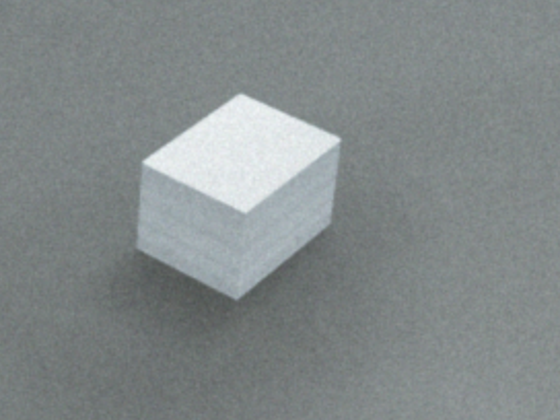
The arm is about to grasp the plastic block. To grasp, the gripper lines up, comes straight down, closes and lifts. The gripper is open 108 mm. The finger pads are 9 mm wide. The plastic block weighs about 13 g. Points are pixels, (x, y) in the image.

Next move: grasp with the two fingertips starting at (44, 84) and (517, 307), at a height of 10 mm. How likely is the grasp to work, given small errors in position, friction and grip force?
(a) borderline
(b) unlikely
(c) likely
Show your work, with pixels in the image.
Way in: clear.
The fingers overlap it by 9 mm from their tips.
Width at the pads: 22 mm
Once gripped, the pads press on it head-on.
Weight: about 13 g
Center of mass: (238, 193), 4 mm horizontally from the middle of where it's gripped
The pads can hold that.
Answer: c
